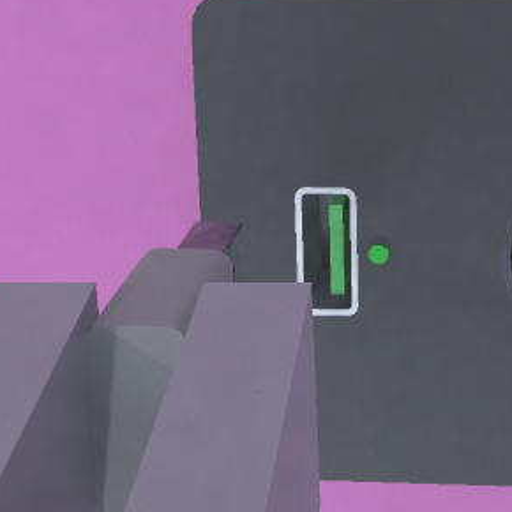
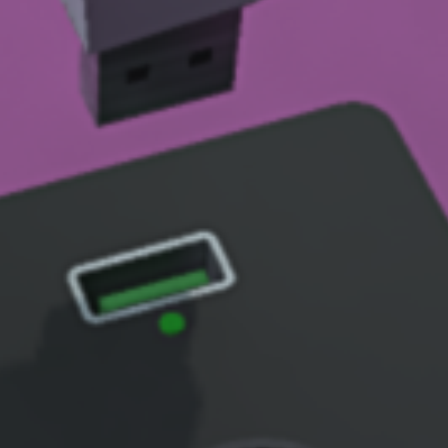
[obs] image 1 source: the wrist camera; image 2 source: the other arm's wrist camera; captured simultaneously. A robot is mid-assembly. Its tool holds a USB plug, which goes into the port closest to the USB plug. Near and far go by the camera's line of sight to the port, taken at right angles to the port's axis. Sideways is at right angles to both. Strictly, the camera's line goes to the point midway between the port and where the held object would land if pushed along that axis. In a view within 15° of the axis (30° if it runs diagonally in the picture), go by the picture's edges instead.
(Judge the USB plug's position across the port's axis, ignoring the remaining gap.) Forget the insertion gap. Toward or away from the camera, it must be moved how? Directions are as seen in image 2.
Toward the camera
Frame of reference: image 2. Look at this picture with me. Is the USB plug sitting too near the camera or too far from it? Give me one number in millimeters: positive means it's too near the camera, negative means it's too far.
-7.7 mm
